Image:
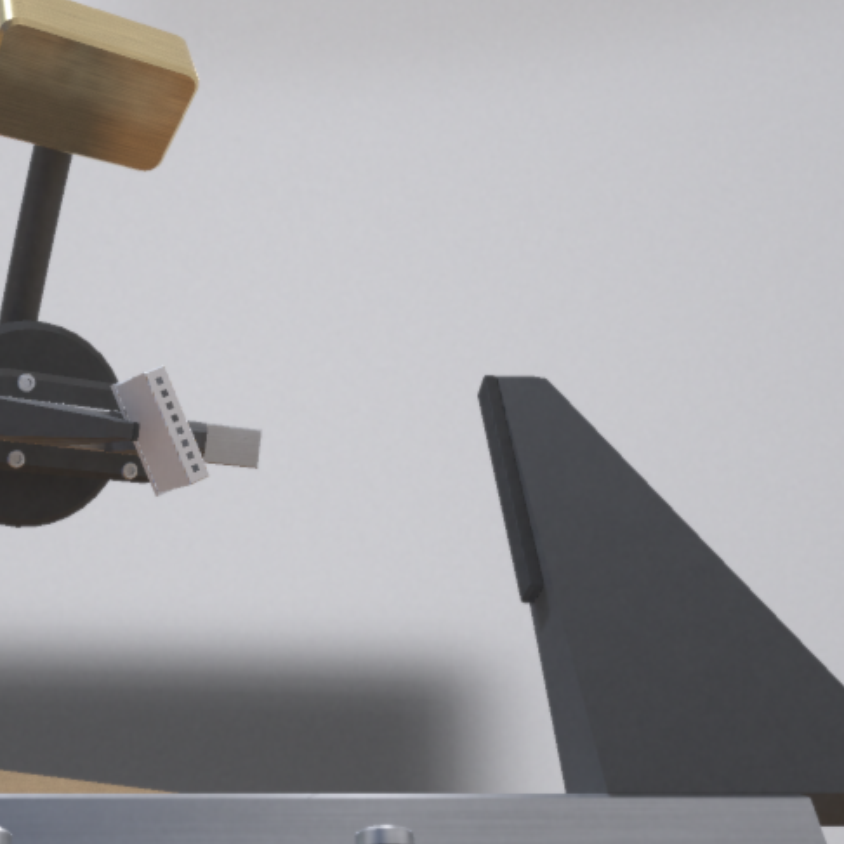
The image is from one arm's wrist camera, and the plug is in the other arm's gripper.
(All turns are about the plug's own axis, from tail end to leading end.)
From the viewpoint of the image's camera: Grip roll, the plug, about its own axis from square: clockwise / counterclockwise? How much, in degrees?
27.6° counterclockwise

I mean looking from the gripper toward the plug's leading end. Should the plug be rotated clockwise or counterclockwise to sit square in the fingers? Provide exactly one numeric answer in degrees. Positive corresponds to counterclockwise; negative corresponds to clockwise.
27.6

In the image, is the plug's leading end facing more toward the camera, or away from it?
toward

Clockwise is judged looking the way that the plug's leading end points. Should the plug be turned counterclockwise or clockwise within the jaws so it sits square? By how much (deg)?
27.6° counterclockwise
